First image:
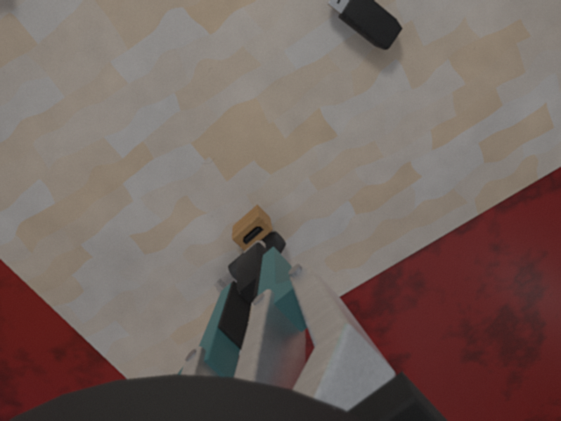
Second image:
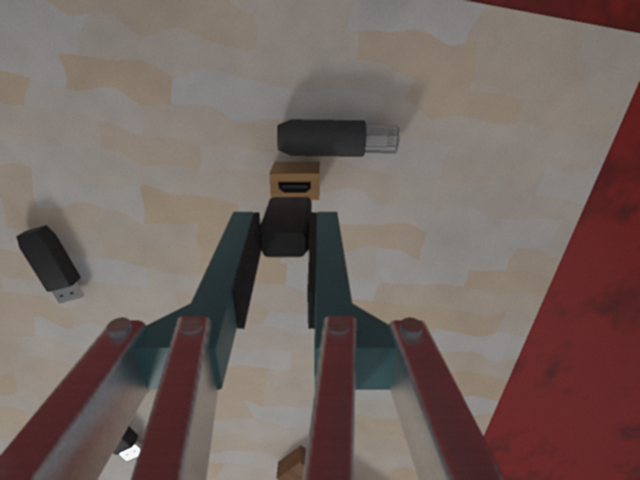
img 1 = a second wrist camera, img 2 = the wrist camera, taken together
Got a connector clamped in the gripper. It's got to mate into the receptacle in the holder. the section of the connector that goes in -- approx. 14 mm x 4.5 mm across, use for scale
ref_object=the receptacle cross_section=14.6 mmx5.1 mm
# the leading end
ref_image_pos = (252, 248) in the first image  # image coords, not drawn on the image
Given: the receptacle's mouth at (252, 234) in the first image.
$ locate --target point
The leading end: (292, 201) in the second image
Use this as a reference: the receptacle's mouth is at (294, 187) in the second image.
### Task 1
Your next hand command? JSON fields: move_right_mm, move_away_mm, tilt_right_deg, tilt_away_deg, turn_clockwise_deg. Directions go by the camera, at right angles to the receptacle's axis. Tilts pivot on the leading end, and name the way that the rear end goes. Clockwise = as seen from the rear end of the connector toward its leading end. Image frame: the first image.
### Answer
{"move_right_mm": 0.1, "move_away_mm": -0.1, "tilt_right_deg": 0, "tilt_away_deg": 0, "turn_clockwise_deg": 0}
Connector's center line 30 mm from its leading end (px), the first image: (254, 276)
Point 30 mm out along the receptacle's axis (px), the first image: (253, 257)
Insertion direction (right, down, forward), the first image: [-0.10, -0.33, 0.94]
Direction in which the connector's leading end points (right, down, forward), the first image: [-0.10, -0.33, 0.94]
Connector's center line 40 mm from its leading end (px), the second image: (284, 242)
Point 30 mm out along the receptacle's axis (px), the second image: (290, 210)
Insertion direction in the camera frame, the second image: [0.00, -0.40, 0.92]
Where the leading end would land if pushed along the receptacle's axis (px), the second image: (294, 187)
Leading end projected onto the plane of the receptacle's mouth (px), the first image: (252, 234)
